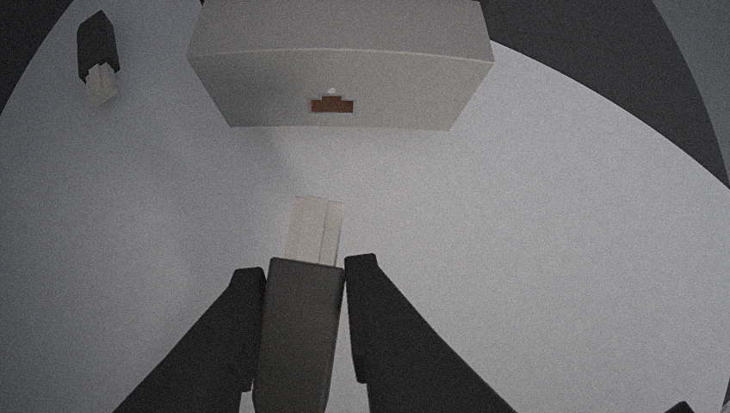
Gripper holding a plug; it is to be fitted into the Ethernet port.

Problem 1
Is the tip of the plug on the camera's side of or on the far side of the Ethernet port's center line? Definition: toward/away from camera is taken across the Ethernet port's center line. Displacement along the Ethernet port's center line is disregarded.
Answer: camera's side

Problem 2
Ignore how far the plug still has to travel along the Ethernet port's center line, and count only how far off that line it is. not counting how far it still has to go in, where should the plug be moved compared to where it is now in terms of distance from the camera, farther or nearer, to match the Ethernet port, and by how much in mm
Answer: farther, 2.0 mm

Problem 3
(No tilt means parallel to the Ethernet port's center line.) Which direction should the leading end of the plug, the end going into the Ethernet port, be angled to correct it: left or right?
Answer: left

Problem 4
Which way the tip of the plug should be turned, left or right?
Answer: It should be turned to the left.
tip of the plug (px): [320, 202]
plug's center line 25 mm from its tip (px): [303, 305]
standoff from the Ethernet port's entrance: 27.9 mm
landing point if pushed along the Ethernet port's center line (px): [324, 102]
